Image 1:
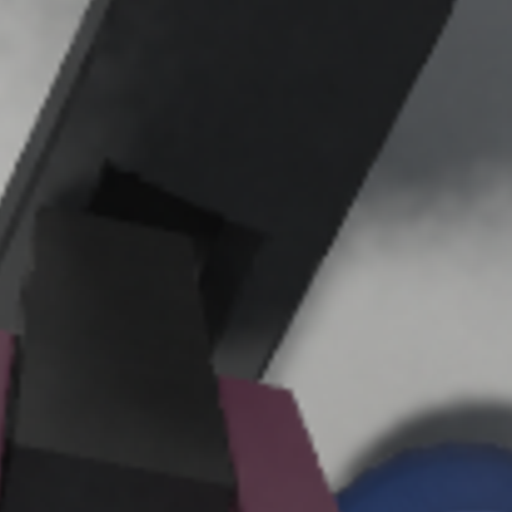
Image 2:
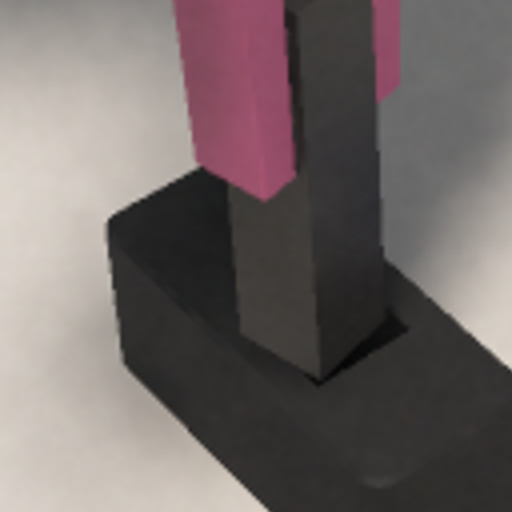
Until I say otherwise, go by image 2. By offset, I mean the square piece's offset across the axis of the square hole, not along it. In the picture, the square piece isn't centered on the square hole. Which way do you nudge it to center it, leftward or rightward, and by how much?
Rightward, 2.2 mm
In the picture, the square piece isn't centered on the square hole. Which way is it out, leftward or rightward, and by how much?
Leftward, 2.2 mm
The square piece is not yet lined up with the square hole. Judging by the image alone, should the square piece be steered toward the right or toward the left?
Toward the right
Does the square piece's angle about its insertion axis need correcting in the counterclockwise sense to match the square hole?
No.
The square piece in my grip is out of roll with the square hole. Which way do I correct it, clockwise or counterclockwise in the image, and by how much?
Clockwise, by 13°.
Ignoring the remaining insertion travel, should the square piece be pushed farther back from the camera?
Yes.
